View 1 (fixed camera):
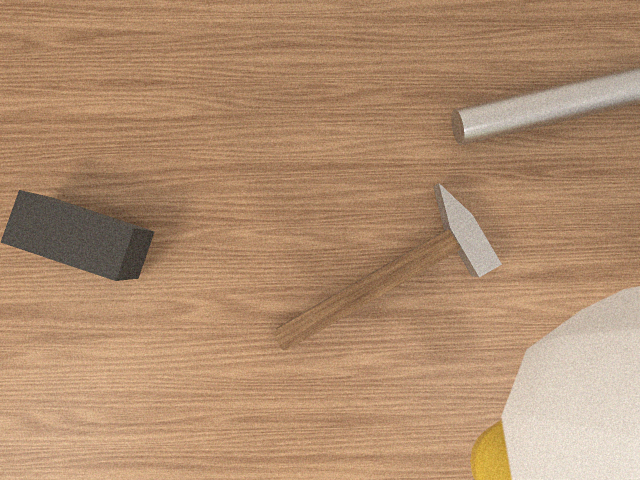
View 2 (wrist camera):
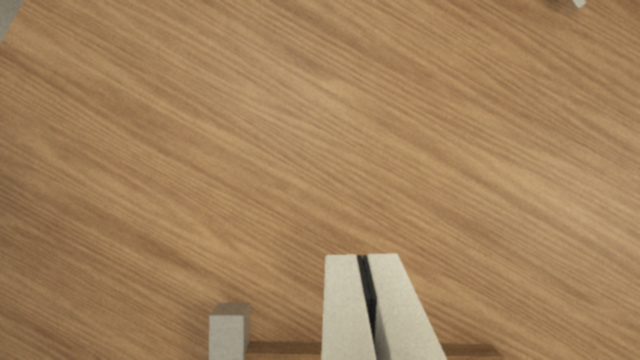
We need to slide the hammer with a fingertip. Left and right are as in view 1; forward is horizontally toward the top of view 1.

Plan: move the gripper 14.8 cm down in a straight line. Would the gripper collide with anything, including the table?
No
